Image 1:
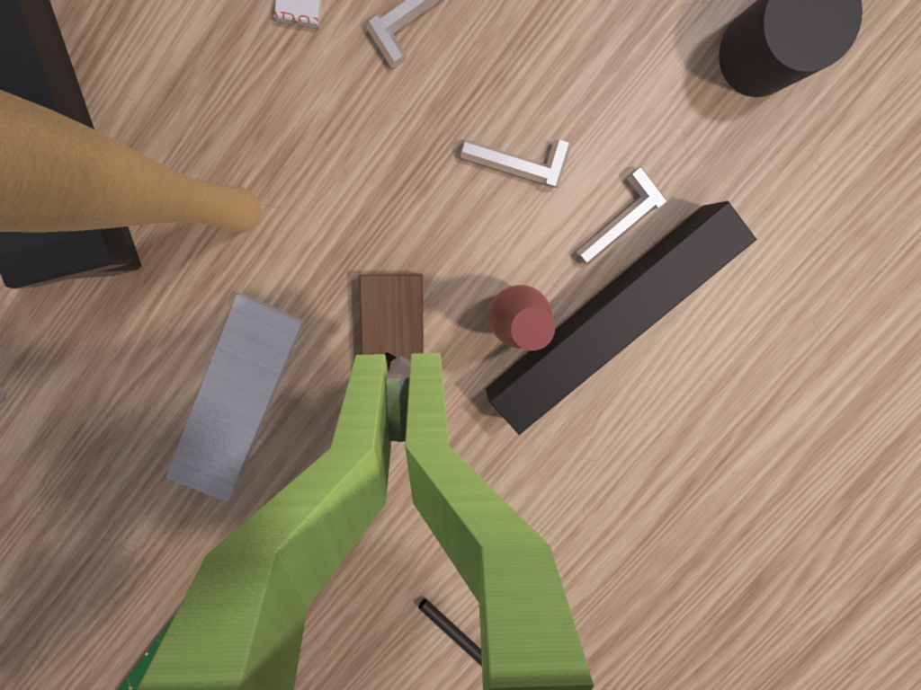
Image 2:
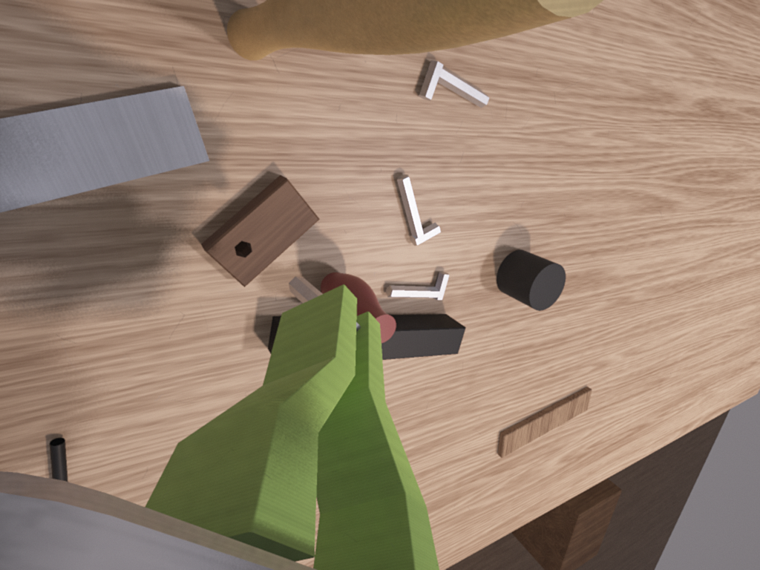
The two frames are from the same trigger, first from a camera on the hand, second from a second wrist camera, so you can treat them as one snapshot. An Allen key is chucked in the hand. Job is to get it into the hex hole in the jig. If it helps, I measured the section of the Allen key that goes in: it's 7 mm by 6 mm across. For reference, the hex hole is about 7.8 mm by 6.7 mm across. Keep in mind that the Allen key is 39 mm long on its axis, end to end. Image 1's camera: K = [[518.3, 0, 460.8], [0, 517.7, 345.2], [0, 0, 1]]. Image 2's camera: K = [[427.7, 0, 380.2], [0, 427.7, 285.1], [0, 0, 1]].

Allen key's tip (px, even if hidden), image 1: (400, 366)
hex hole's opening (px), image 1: (387, 361)
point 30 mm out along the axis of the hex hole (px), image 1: (376, 380)
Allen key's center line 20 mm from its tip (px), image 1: (400, 378)
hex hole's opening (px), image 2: (243, 249)
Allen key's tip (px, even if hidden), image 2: (296, 284)
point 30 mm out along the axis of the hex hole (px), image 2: (262, 273)
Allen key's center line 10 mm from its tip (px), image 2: (308, 294)
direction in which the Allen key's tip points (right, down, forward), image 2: [-0.57, -0.38, 0.73]
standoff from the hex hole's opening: 36.6 mm
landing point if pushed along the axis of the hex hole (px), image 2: (268, 253)
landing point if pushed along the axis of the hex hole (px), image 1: (410, 346)

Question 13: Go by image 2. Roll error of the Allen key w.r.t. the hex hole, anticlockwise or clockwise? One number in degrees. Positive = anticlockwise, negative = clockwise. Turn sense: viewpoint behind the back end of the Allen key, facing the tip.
1.1

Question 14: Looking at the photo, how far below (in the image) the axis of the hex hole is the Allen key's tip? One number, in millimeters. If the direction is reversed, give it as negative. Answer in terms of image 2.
3.8

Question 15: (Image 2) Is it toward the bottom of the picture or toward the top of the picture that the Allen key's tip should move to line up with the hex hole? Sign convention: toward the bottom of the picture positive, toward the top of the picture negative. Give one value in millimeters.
-3.8

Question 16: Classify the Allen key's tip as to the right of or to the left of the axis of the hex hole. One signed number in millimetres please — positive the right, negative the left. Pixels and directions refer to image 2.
10.2

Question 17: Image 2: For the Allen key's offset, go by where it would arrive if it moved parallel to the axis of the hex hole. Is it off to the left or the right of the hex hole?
right
